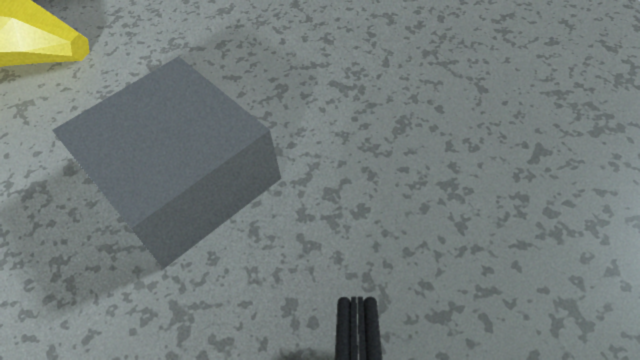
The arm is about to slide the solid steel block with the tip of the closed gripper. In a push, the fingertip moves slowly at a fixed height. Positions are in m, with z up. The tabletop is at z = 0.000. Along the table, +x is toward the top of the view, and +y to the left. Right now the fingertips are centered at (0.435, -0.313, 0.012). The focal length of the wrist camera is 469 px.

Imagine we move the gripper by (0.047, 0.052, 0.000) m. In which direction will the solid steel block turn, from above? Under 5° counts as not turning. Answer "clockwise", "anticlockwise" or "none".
none
